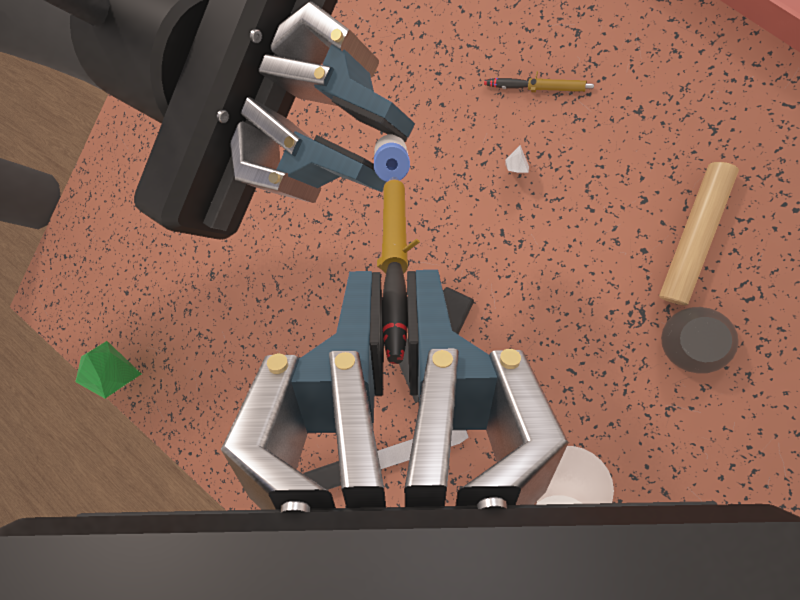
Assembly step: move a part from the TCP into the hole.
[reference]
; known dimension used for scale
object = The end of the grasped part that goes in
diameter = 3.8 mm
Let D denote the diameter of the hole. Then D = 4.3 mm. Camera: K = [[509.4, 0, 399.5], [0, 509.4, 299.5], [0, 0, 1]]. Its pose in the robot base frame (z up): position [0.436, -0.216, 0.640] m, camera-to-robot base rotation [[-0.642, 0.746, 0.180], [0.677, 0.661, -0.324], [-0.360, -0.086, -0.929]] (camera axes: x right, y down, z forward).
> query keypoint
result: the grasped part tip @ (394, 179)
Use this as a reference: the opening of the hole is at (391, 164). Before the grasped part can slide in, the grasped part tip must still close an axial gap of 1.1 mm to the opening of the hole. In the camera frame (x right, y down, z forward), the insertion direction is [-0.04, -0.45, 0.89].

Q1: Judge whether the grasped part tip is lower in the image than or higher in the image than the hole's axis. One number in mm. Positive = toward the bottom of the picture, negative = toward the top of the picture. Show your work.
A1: Tip at (394, 179), hole at (391, 164)
Gap along the axis ≈ 1.1 mm
Pushed straight in, it lands at (394, 179)
Its miss has a component of 14.6 px toward the bottom of the picture
Scale that way ≈ 2.79 px/mm
Offset = 14.6 / 2.79 = 5.2 mm
Final answer: 5.2
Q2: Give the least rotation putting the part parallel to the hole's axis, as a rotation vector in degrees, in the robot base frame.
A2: [12, -14, 9]
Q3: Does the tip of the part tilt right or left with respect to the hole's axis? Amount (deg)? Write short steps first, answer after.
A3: Tip at (394, 179)
50 mm back along its center line: (394, 276)
If it were straight, that would be at (398, 223)
The difference has a component of 4.0 px left
At about 3.53 px/mm, that's 4.0 / 3.53 = 1.1 mm
Its back end leans asin(1.1 / 50) = 1° that way, so its tip points right
Final answer: 1° right
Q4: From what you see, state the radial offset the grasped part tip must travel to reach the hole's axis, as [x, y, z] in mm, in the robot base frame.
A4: [-3.4, -2.8, 2.9]
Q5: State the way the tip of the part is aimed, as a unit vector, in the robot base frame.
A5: [-0.41, -0.71, -0.57]
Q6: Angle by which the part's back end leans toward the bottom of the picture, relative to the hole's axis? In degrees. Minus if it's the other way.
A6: 20
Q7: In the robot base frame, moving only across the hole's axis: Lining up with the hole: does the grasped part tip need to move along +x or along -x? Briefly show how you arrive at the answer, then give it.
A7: Move right ≈ -0.8 mm, along [-0.65, 0.66, -0.39]
Move toward the bottom of the picture ≈ -5.2 mm, along [0.75, 0.45, -0.49]
x: -0.8 × -0.65 + -5.2 × 0.75 = -3.4 mm
Final answer: -x
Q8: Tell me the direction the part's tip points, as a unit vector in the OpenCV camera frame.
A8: [-0.01, -0.73, 0.68]
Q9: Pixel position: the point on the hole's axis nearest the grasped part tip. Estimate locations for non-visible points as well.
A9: (392, 165)
